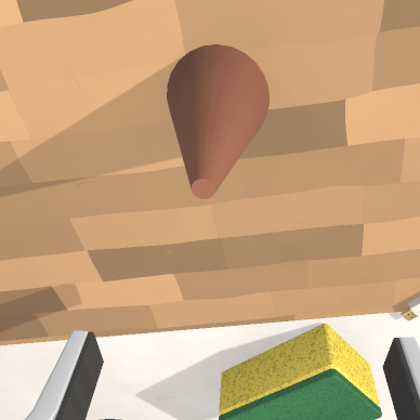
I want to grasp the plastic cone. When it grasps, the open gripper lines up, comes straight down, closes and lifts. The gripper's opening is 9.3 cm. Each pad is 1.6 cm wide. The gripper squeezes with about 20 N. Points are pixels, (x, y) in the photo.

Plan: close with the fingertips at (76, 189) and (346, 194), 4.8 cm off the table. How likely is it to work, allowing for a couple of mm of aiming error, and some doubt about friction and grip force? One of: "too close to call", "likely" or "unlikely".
unlikely
